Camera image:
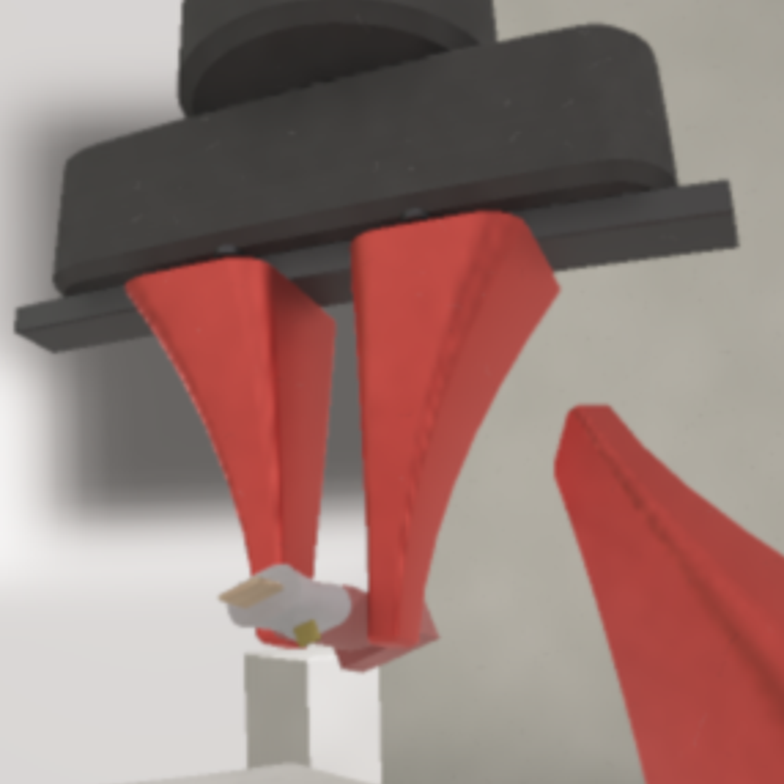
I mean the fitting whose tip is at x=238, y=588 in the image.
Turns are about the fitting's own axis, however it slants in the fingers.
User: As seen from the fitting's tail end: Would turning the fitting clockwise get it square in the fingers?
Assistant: no
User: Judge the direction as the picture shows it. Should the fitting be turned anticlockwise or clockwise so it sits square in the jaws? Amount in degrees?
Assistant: 23 degrees clockwise
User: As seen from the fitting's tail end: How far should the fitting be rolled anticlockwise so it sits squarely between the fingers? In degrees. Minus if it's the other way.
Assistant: 23
